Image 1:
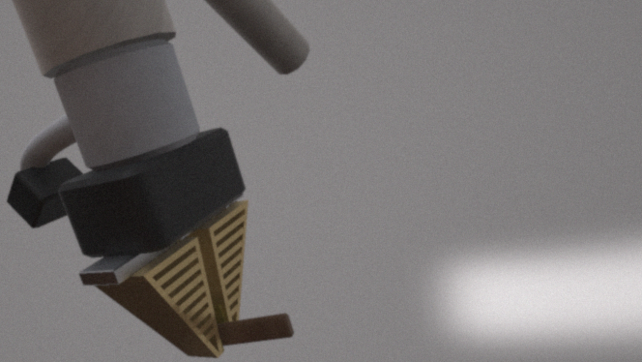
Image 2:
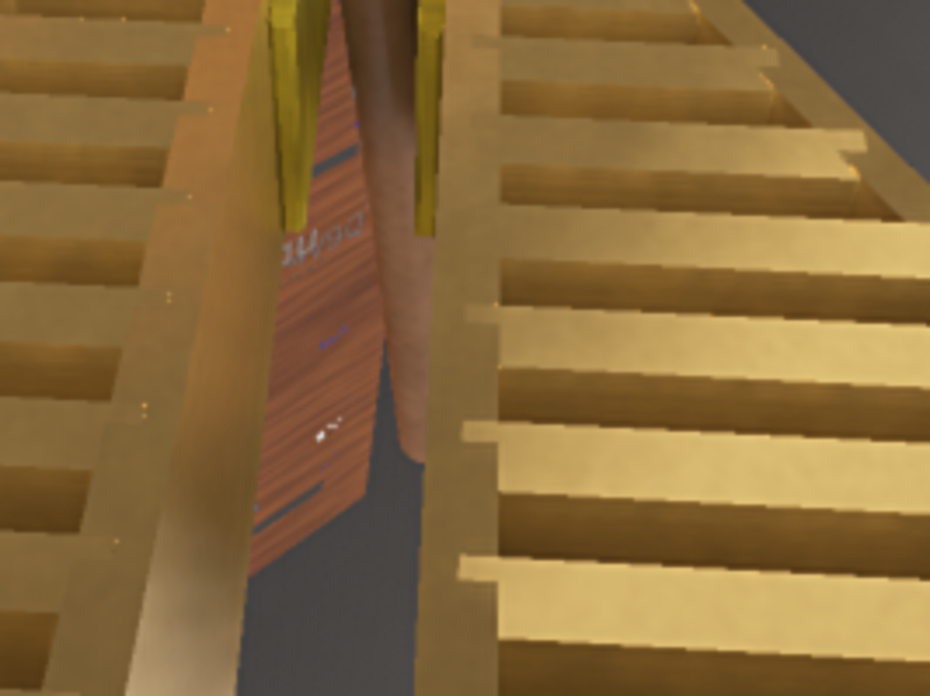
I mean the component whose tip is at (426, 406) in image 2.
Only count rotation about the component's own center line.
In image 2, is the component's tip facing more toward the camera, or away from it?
Away
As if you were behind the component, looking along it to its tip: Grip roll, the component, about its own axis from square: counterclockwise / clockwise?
Counterclockwise
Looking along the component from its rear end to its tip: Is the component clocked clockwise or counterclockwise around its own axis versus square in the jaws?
Counterclockwise
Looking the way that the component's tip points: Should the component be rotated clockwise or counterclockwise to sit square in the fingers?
Clockwise
